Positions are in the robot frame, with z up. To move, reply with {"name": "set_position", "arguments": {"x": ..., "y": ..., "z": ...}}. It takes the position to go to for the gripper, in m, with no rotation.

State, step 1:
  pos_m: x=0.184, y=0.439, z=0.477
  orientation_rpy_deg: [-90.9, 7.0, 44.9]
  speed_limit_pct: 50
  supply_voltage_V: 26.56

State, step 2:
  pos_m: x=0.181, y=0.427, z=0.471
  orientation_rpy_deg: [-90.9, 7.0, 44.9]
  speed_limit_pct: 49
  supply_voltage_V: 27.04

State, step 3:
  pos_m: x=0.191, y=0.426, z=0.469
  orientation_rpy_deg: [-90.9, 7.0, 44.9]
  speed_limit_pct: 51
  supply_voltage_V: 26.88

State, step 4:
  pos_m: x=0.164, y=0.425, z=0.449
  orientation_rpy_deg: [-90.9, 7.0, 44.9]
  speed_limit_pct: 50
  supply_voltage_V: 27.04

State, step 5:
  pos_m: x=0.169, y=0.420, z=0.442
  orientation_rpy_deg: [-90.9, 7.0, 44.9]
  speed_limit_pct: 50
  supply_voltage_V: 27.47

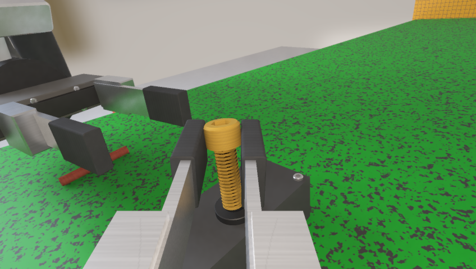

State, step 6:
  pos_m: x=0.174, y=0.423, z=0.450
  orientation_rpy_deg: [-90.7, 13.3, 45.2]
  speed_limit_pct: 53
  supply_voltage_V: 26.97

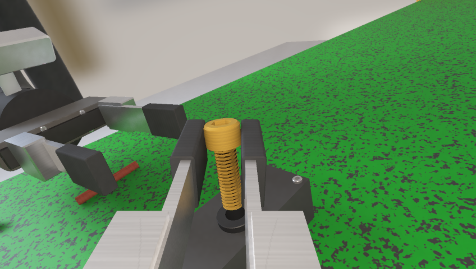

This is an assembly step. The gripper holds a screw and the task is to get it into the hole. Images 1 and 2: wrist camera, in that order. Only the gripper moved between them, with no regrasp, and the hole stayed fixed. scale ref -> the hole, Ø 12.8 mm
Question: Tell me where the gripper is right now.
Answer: x=0.174, y=0.423, z=0.450
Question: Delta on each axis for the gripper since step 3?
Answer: x=-0.017, y=-0.003, z=-0.019
